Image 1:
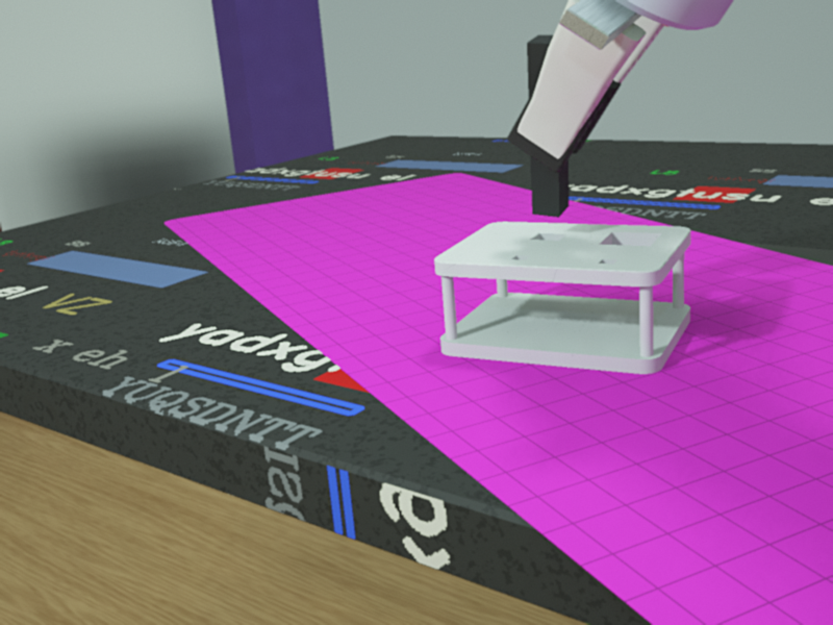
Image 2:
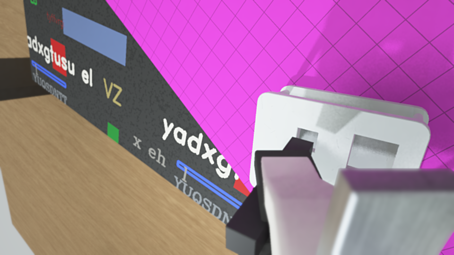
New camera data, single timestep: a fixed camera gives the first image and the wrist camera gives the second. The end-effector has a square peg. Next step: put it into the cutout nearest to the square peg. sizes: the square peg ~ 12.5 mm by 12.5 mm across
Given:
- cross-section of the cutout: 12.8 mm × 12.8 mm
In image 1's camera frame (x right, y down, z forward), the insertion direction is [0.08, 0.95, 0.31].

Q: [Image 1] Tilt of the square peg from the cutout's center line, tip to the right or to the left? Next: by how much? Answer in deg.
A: 0.8° left
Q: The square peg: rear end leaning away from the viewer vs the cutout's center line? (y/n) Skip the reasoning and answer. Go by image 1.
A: No
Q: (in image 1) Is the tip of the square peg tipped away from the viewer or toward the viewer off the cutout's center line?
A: Away
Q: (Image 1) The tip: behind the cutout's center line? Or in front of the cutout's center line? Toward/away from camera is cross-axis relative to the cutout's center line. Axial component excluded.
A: In front
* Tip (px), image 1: x=550, y=210
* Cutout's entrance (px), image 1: x=549, y=236
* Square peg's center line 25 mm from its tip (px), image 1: x=549, y=156
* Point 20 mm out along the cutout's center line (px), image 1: x=547, y=191
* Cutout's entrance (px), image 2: x=306, y=139
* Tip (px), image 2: x=301, y=148
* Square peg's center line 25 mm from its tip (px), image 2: x=286, y=171
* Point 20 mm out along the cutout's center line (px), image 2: x=293, y=149
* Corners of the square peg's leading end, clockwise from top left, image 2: x=292, y=136, x=314, y=142, x=310, y=160, x=289, y=153
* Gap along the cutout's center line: 11.7 mm
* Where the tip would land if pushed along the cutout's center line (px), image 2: x=308, y=142
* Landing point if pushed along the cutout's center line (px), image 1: x=551, y=237
